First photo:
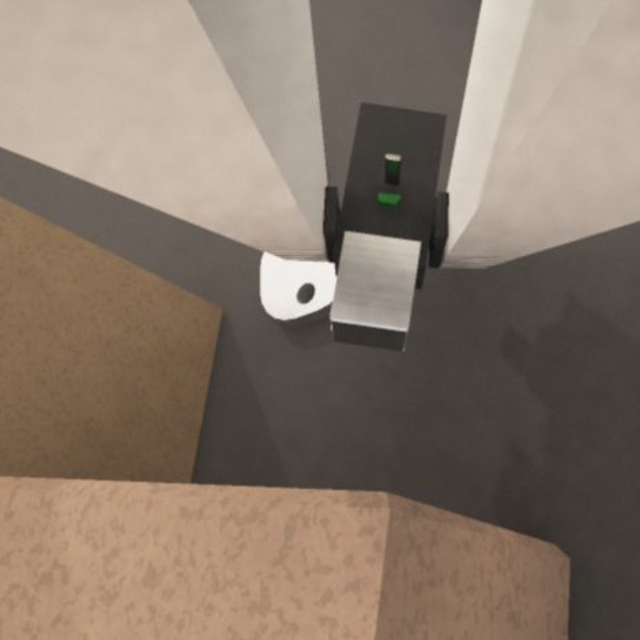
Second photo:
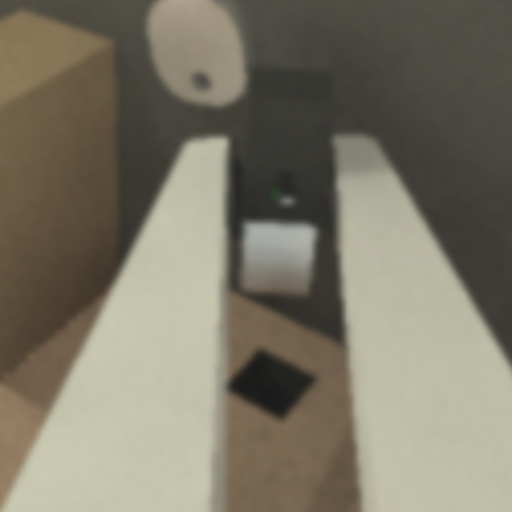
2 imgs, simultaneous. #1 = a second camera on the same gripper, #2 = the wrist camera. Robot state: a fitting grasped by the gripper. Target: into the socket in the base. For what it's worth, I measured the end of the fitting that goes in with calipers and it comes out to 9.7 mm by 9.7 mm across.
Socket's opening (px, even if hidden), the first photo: (349, 520)
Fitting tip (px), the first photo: (368, 336)
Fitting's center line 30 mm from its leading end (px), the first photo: (401, 135)
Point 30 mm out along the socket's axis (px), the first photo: (381, 288)
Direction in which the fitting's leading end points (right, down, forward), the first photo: [-0.13, 0.93, -0.36]
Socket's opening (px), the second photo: (270, 383)
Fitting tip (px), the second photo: (273, 271)
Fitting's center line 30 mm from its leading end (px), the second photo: (289, 94)
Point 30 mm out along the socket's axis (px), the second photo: (280, 219)
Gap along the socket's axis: 22 mm
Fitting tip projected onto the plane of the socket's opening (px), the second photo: (266, 393)
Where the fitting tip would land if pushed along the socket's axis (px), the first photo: (343, 518)

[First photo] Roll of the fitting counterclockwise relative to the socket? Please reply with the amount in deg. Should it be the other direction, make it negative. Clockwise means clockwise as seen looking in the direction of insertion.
33.0

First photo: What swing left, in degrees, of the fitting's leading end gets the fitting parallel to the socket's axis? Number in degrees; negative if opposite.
-1.2

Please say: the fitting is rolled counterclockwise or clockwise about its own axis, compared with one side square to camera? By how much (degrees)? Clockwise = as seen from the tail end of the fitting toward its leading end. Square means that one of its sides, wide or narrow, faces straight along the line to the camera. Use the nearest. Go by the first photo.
Clockwise, 2.5°

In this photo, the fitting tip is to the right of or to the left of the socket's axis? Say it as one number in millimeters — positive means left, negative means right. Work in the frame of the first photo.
1

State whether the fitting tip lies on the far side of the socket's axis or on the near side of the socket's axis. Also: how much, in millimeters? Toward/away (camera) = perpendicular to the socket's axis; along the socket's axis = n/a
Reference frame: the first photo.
Near side, 2 mm

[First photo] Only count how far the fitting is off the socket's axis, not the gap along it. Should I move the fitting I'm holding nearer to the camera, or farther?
I should move it farther.

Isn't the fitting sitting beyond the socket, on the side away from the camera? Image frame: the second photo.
No

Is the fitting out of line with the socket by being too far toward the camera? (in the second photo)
Yes
